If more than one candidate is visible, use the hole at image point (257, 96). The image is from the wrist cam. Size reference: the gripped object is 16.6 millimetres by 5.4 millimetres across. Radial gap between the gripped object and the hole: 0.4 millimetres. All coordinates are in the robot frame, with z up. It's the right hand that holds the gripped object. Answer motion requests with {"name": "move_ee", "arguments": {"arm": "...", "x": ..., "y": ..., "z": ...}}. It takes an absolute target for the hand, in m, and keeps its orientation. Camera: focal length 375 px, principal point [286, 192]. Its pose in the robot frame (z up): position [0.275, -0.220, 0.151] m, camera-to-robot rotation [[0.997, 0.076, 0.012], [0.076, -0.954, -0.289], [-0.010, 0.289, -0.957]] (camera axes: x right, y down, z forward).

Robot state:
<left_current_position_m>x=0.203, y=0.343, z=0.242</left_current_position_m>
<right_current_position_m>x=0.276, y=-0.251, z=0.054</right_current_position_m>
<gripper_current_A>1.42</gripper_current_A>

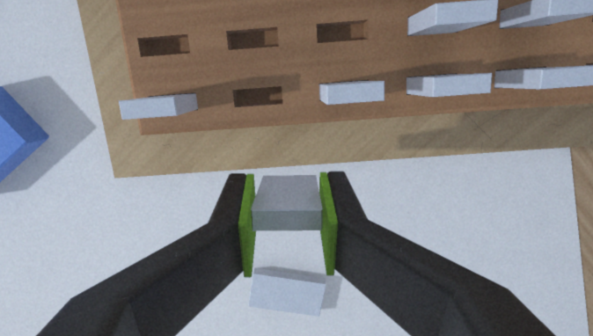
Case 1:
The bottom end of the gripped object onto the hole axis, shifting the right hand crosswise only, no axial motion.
{"name": "move_ee", "arguments": {"arm": "right", "x": 0.263, "y": -0.226, "z": 0.054}}

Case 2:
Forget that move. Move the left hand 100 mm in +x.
{"name": "move_ee", "arguments": {"arm": "left", "x": 0.303, "y": 0.343, "z": 0.242}}
